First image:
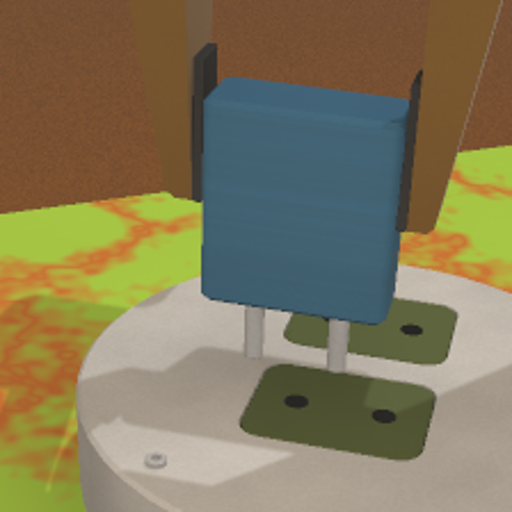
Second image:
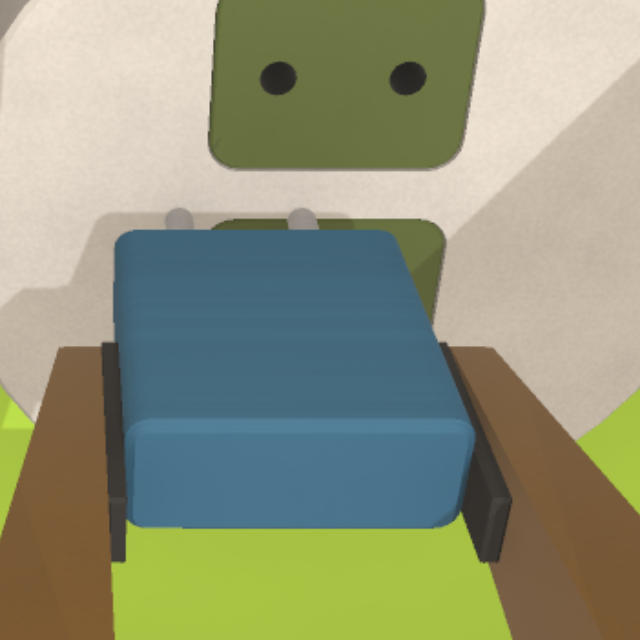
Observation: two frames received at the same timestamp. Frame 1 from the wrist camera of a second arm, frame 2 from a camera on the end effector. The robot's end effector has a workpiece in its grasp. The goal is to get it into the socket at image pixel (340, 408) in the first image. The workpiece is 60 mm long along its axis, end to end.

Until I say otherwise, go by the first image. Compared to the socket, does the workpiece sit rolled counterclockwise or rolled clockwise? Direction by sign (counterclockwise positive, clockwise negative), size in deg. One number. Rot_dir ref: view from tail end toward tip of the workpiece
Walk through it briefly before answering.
Across its tip, its midline runs from [244, 354] to [344, 370]
Matched to the socket, that would run from [244, 354] to [344, 370]
So it's rolled about 0°
So: 0

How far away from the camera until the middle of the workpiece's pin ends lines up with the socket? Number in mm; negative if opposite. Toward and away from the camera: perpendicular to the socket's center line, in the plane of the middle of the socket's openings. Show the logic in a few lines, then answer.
The first image: tip at [294, 362], socket at [340, 408]
The second image: tip at [239, 218], socket at [317, 301]
Let g be the gap along the axis, d the offset away from the first image's camera, and s the offset to the right in the first image
s ≈ -10.7 mm
In the first image it looks 9.5 mm out along the axis: 0.84 g + 0.54 d + 0.01 s = 9.5
In the second image it looks -15.6 mm out along the axis: 0.58 g - 0.81 d + 0.12 s = -15.6
Solving: g = 0.1 mm, d = 17.7 mm
So: -17.7

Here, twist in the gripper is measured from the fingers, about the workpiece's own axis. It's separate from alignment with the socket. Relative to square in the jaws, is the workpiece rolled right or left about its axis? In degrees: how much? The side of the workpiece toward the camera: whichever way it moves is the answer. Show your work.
Across its tip, its midline runs from [244, 354] to [344, 370]
Square in the fingers, that would run from [244, 354] to [344, 370]
So it's rolled about 0°
So: 0°

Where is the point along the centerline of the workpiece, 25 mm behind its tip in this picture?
[300, 261]

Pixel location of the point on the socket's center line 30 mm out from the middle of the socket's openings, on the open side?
[351, 282]

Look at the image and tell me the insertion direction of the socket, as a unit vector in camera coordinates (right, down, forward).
[-0.06, 0.83, 0.56]

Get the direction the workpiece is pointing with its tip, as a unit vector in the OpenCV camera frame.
[-0.06, 0.83, 0.56]

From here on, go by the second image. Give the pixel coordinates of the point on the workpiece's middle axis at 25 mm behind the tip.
[259, 309]

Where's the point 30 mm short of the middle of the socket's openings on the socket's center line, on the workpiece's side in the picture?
[351, 419]

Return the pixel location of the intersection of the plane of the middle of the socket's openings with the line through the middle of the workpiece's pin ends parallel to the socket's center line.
[239, 217]

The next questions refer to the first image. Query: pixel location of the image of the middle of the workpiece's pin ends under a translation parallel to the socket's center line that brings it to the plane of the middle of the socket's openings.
[294, 362]
